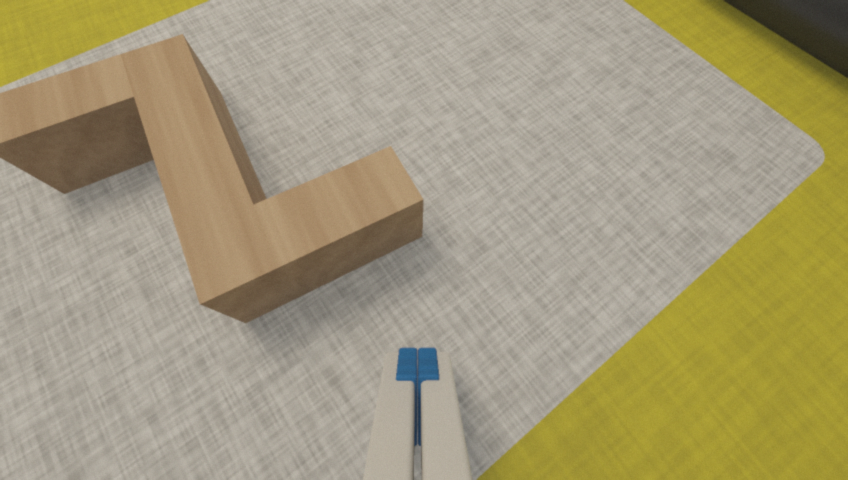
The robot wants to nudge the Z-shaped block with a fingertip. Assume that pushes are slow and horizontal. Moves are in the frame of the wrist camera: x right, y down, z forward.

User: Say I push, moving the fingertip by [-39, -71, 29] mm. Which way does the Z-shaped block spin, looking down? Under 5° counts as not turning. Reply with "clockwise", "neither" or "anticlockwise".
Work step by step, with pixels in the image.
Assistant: The push goes from [417, 378] to [328, 189].
In the image, it goes mostly up.
The center of mass is at [212, 172]. Projected to the push's height, it's at [224, 185].
The push's line passes right of the center of mass.
Pushing up, right of the center of mass, turns it counterclockwise.
Answer: anticlockwise

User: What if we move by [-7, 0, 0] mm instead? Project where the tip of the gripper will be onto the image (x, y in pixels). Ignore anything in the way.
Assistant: [397, 378]
